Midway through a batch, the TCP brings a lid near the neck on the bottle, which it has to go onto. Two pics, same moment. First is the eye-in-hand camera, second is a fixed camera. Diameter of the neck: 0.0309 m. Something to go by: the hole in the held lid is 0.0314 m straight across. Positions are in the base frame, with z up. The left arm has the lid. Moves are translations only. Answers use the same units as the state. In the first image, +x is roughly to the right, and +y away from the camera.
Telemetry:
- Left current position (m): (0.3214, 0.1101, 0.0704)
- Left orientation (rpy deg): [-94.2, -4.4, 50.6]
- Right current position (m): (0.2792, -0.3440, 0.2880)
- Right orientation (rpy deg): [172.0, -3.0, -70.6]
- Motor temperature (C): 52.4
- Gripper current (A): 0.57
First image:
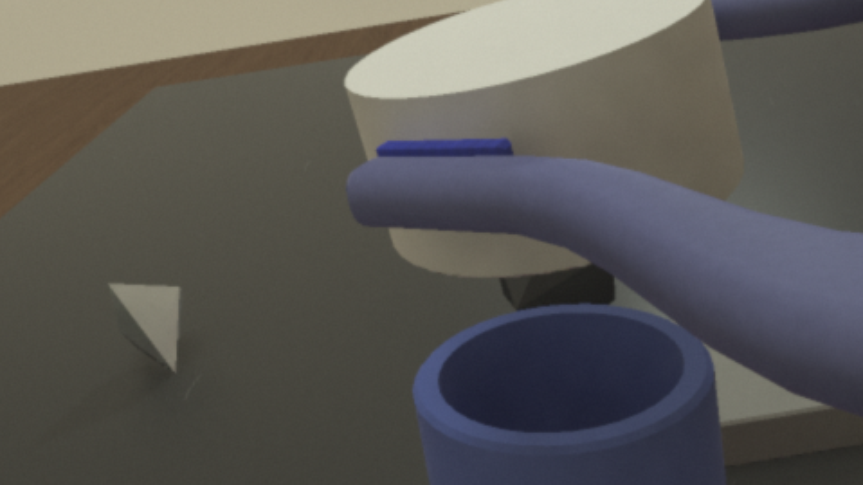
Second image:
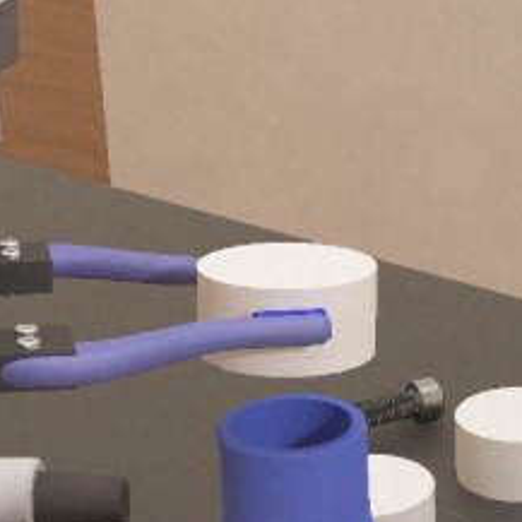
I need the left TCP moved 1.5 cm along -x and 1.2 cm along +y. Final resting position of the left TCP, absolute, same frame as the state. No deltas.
(0.3064, 0.1221, 0.0704)

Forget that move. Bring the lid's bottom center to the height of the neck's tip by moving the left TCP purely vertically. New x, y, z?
(0.3214, 0.1101, 0.0526)
